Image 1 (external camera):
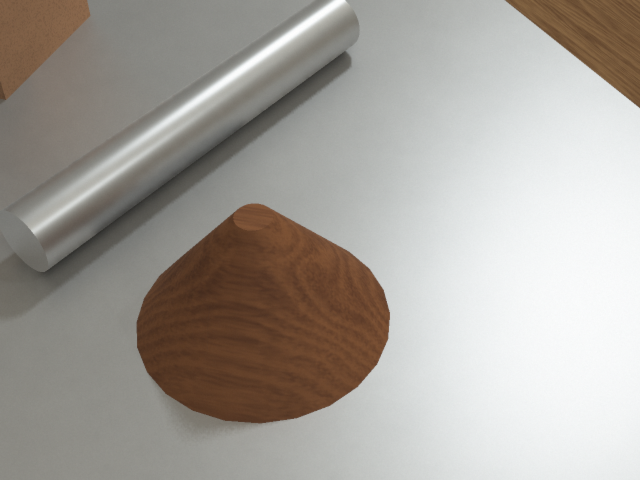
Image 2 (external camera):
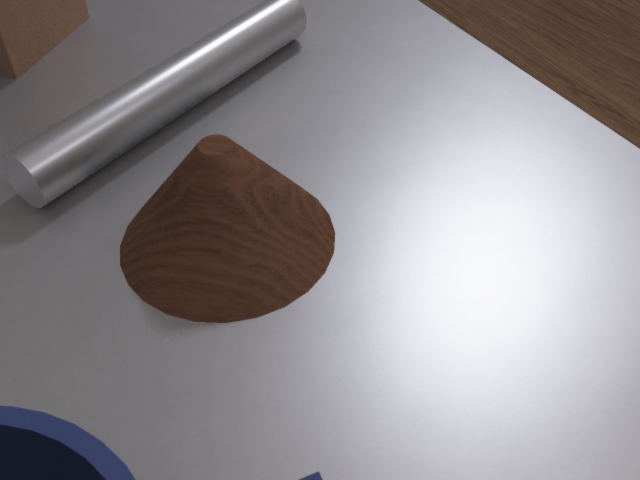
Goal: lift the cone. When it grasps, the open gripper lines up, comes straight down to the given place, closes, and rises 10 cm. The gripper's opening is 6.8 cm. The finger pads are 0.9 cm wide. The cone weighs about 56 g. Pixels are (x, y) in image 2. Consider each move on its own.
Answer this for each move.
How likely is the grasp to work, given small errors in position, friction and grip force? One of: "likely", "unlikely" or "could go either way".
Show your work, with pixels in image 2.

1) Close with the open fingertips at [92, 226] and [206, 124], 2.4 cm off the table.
Way in: clear.
Between the pads: nothing. They close 0.2 cm to the side of it.
Answer: unlikely

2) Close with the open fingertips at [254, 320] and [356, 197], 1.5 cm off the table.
Way in: clear.
Between the pads: nothing. They close 0.5 cm to the side of it.
Answer: unlikely
